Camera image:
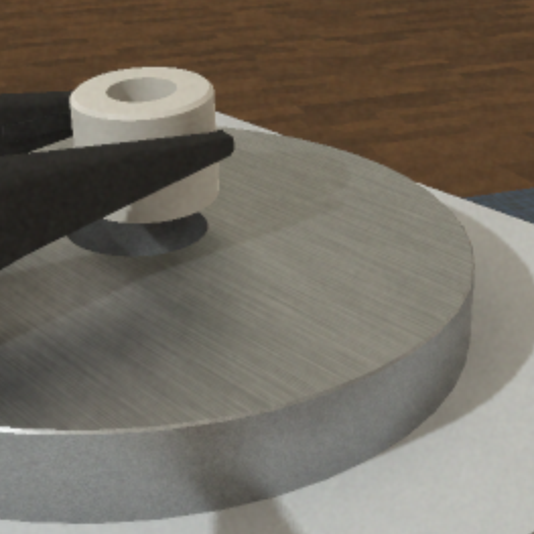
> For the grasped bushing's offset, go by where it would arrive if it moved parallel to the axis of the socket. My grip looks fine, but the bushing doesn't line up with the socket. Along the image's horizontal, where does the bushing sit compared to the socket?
To the right of it.

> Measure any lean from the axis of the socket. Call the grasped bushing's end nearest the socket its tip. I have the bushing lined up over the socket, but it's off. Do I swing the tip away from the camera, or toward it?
Toward the camera.

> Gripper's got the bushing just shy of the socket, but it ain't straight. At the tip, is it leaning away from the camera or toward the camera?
Away

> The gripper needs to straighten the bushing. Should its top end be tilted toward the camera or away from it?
away

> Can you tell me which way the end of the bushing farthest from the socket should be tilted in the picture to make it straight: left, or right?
Right

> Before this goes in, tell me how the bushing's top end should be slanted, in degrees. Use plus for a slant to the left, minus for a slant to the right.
-2°
